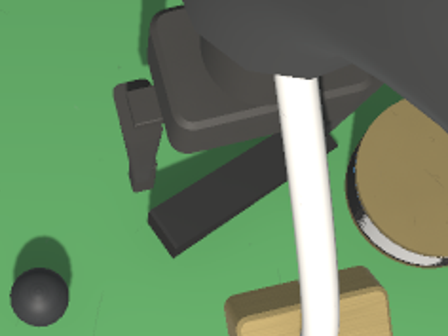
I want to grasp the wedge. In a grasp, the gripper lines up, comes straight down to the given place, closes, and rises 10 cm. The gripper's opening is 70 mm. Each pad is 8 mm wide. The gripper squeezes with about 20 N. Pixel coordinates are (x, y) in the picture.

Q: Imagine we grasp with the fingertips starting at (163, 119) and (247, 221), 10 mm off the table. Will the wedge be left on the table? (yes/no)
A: no
